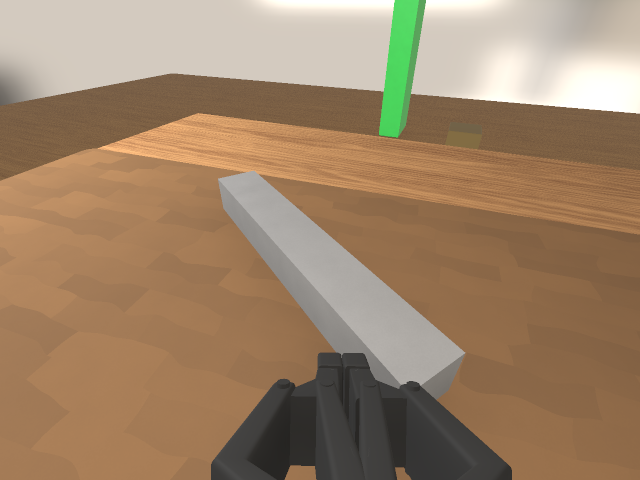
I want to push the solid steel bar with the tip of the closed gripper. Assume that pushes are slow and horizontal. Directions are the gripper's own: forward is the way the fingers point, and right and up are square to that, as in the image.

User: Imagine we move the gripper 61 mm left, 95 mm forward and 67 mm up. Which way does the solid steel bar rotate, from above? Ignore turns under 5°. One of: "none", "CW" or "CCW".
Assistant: none

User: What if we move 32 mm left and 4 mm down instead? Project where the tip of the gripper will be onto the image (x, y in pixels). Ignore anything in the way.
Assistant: (271, 389)
